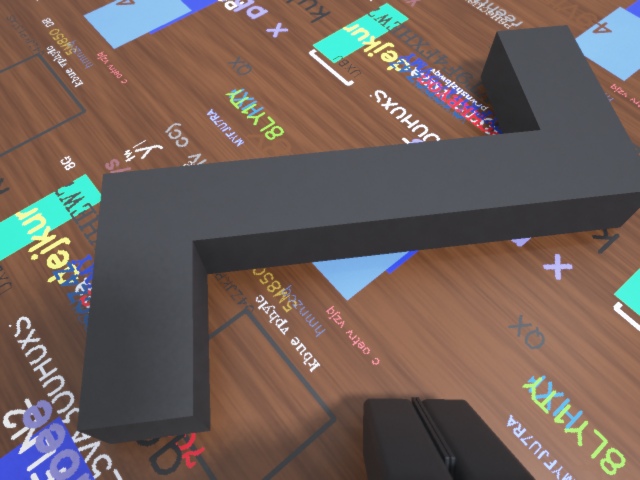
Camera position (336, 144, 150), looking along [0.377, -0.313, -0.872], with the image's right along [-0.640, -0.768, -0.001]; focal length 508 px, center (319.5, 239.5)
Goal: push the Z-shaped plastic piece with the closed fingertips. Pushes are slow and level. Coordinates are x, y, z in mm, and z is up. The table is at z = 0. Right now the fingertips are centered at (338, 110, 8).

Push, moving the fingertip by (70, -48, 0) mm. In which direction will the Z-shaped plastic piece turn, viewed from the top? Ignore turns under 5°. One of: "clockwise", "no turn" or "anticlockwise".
no turn
